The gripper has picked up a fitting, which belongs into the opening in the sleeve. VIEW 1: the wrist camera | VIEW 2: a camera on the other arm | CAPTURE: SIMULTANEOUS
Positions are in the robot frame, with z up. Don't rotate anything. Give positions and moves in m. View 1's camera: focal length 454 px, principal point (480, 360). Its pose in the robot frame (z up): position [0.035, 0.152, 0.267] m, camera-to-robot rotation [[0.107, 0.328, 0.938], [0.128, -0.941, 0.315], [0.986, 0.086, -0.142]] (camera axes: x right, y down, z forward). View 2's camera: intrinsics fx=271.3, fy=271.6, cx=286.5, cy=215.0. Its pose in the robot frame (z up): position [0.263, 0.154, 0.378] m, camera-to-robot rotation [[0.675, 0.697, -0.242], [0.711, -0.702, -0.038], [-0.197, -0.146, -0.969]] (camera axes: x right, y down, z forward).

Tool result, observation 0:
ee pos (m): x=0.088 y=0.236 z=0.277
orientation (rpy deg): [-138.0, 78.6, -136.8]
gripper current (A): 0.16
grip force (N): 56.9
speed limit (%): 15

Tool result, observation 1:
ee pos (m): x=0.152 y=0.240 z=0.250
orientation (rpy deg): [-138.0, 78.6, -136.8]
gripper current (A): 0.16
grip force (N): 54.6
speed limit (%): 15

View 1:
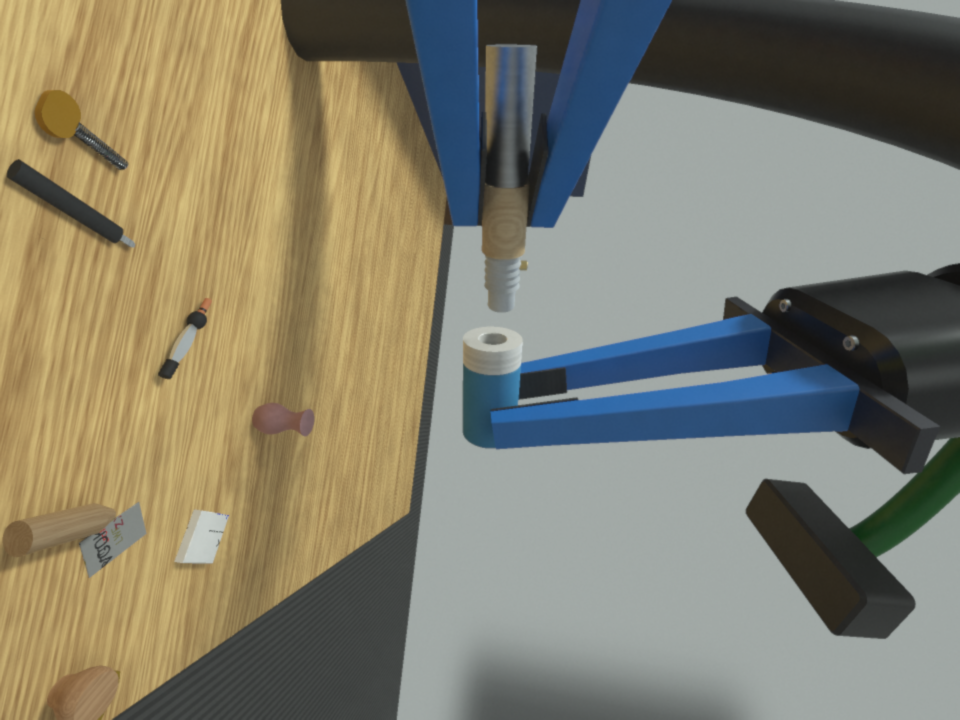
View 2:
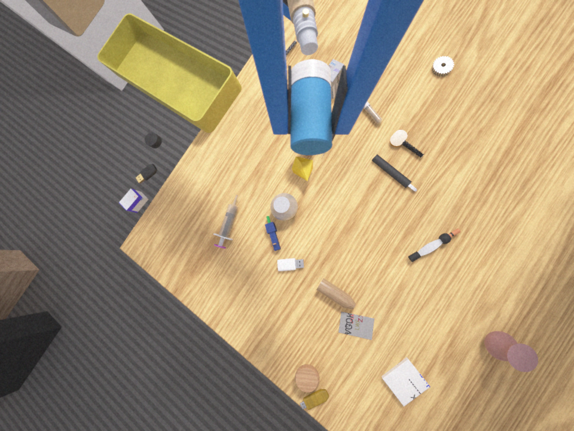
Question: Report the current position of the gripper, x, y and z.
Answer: x=0.152 y=0.240 z=0.250
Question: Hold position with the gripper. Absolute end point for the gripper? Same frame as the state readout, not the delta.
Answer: x=0.152 y=0.240 z=0.250
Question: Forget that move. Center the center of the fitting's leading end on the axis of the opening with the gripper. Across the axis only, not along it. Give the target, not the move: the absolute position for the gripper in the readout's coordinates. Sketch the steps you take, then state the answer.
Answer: Now at x=0.152 y=0.240 z=0.250
Move by x=0.000 y=0.000 z=-0.002
x: 0.152 + 0.000 = 0.152
y: 0.240 + 0.000 = 0.240
z: 0.250 - 0.002 = 0.248
=> x=0.152 y=0.240 z=0.248
